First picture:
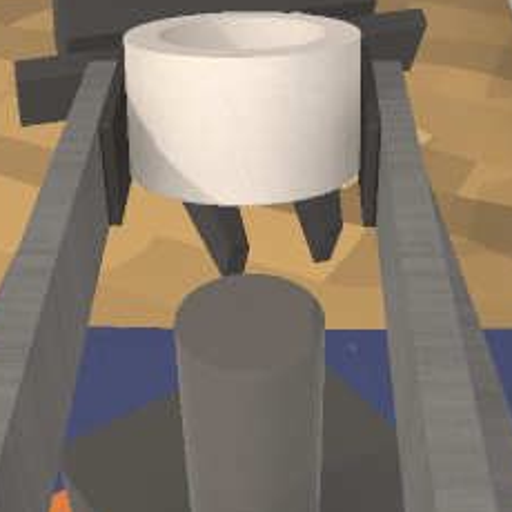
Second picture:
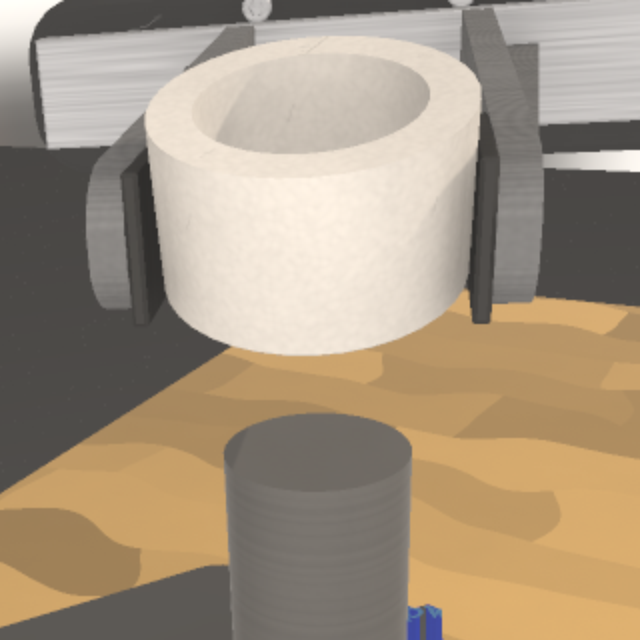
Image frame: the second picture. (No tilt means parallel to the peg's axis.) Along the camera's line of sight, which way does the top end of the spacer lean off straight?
Toward the camera
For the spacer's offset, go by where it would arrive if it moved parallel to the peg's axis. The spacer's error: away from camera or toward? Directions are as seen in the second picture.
Toward the camera.
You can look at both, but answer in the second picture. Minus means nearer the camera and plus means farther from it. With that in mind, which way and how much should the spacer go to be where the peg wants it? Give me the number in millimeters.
+5.0 mm
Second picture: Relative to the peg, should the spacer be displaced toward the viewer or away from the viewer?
Away from the viewer
